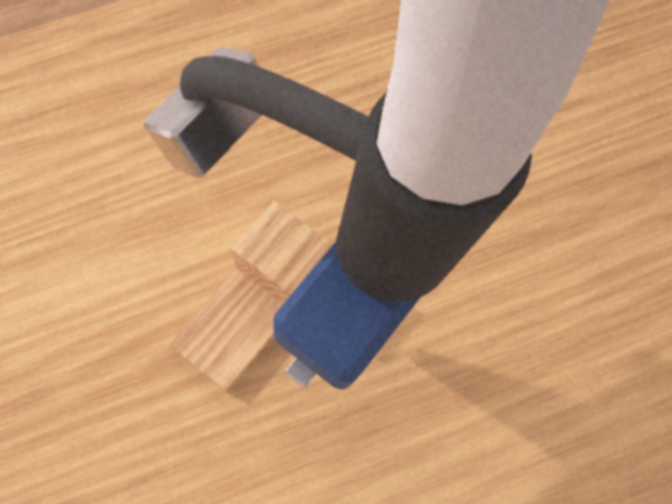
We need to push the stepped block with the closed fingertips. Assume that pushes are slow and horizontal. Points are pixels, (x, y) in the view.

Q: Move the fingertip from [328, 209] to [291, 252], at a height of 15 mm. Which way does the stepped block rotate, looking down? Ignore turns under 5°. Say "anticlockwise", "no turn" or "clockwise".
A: no turn
